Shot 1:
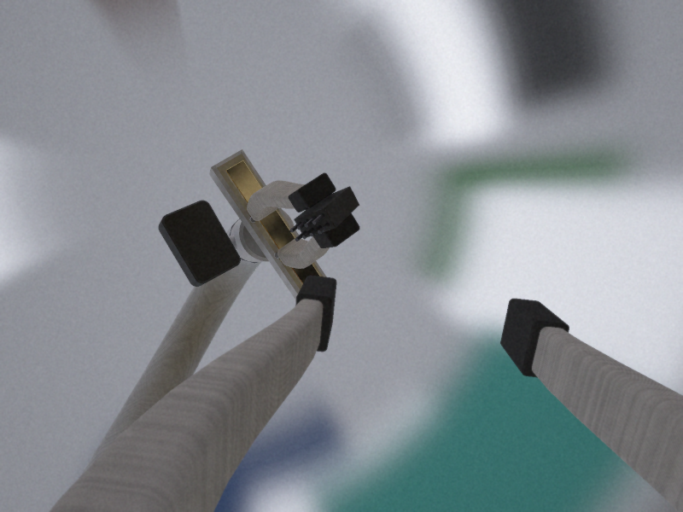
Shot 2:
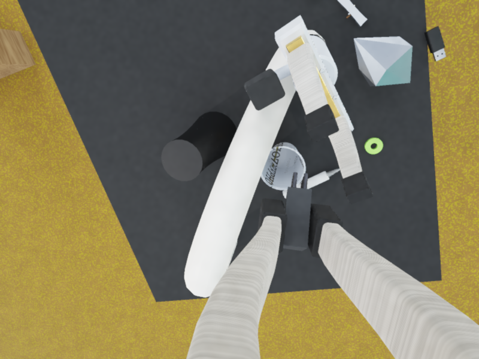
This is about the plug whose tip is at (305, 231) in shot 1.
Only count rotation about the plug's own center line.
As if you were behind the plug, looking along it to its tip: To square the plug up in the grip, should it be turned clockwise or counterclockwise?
clockwise
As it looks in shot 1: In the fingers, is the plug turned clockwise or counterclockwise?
clockwise
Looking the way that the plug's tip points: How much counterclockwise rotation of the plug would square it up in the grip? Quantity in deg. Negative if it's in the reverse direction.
-6
